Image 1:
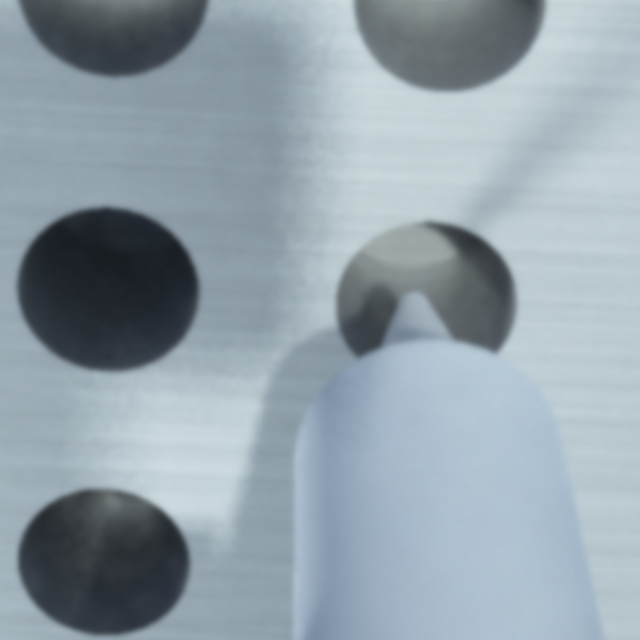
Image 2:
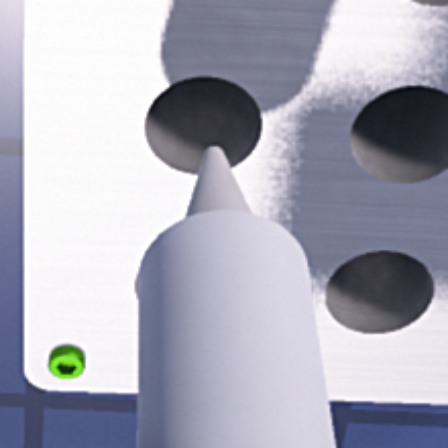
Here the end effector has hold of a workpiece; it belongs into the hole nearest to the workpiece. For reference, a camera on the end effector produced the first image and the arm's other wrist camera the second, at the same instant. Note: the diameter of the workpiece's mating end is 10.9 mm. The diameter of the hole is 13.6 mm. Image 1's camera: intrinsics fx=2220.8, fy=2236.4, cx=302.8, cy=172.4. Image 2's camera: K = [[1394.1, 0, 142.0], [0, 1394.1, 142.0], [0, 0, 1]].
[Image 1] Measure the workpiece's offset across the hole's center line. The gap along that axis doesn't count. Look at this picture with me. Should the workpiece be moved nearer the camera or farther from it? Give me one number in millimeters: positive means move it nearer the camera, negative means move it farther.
-1.7 mm
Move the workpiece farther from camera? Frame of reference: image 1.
Yes
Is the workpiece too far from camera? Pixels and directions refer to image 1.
No
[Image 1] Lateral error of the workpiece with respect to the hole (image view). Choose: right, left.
Left
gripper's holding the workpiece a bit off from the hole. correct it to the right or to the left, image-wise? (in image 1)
to the right
